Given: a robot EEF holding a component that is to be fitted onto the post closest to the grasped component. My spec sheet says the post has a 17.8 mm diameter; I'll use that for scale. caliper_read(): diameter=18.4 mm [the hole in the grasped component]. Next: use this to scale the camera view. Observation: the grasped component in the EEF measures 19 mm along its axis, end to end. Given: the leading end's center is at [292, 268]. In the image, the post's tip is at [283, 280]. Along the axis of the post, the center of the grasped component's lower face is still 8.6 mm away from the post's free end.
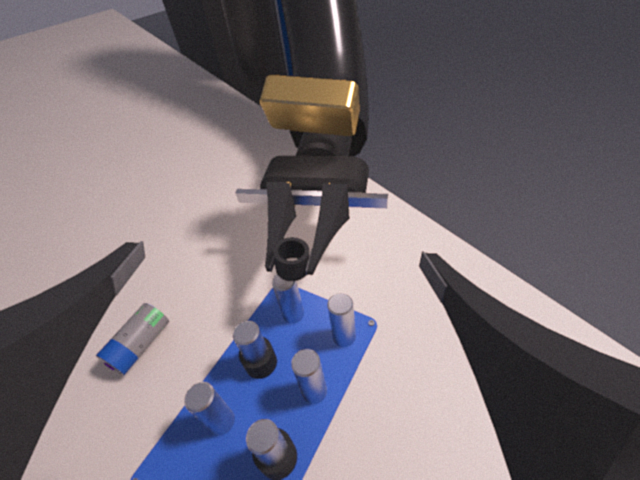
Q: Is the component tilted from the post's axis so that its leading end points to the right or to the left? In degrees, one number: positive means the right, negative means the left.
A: -7
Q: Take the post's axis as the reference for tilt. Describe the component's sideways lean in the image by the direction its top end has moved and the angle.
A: Right, 7°
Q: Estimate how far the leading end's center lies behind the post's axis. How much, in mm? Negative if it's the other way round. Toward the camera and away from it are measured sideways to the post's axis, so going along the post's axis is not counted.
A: 1
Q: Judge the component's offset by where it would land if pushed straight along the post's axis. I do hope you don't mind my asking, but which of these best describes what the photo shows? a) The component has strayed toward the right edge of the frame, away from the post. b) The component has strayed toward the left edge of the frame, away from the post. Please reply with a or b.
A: a
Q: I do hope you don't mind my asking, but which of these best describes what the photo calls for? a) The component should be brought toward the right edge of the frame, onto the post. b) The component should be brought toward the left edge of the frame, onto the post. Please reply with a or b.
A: b
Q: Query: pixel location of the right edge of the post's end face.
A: [293, 277]
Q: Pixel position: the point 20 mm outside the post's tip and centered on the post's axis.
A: [278, 262]
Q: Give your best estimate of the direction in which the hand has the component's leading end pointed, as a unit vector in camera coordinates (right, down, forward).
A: [-0.01, 0.69, 0.73]
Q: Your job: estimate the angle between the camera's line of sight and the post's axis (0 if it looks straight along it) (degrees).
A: 38°
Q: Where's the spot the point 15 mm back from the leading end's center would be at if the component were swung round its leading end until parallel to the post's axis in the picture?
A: [289, 254]
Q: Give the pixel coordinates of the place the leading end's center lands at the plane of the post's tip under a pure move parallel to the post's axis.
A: [294, 275]
